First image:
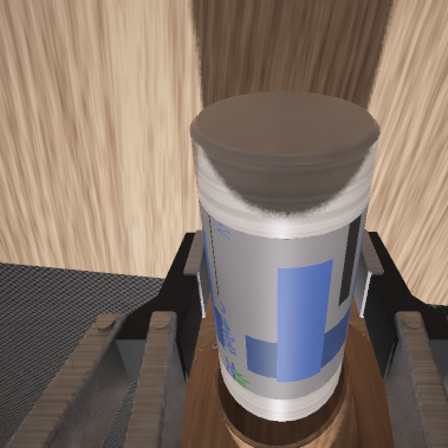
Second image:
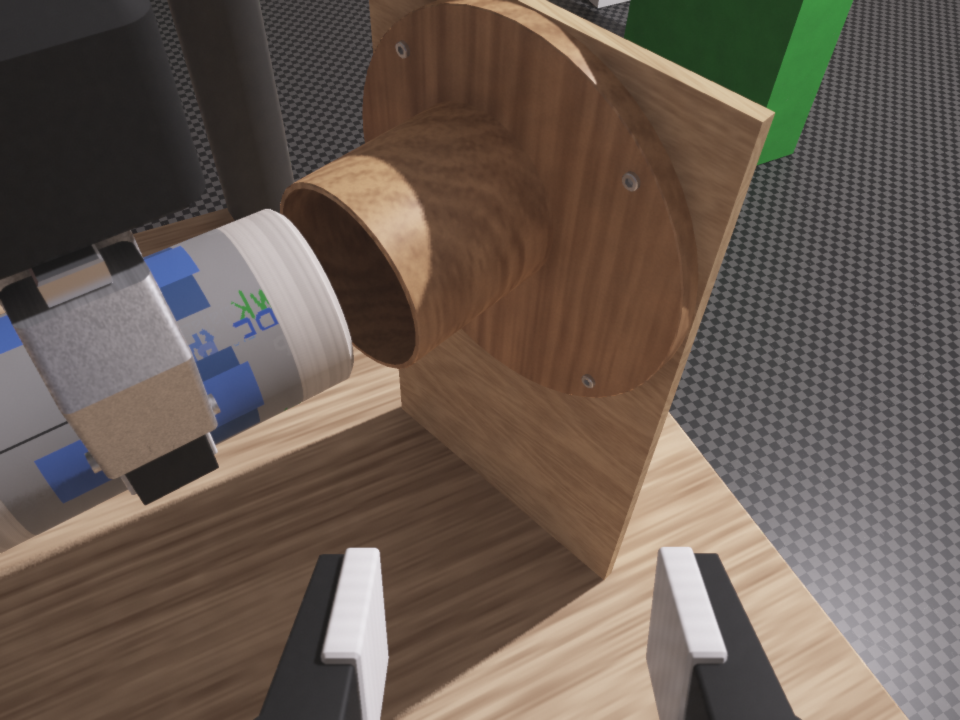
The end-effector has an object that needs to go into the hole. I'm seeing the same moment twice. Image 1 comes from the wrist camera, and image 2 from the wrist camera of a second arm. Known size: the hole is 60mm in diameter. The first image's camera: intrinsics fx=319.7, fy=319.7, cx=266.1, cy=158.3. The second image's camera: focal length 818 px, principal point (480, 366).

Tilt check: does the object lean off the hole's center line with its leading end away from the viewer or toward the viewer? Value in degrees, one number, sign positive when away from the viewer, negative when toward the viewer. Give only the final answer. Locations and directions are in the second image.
-8
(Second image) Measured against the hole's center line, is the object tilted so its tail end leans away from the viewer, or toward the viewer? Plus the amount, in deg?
8° away
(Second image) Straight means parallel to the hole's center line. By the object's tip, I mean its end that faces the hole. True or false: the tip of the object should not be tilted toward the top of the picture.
False
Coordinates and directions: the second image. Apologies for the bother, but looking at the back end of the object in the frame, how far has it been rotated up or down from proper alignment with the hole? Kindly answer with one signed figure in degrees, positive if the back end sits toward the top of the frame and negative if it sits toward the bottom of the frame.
+8°
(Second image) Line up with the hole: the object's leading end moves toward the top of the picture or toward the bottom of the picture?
down
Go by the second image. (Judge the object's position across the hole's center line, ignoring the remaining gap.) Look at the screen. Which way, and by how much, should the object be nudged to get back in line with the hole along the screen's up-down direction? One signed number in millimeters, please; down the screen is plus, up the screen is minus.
+2.4 mm
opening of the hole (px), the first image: (279, 365)
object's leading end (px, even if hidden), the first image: (280, 352)
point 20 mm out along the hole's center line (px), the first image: (271, 340)
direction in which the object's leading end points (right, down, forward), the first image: [0.01, 0.89, 0.46]
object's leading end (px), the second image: (311, 294)
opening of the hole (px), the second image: (346, 280)
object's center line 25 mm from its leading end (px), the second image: (231, 330)
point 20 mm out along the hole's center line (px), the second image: (293, 315)
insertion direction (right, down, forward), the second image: [0.69, -0.55, 0.47]
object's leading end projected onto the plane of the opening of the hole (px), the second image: (341, 274)
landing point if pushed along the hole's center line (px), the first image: (284, 367)
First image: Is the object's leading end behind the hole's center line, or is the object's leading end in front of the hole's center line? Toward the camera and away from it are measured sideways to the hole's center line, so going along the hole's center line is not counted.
in front
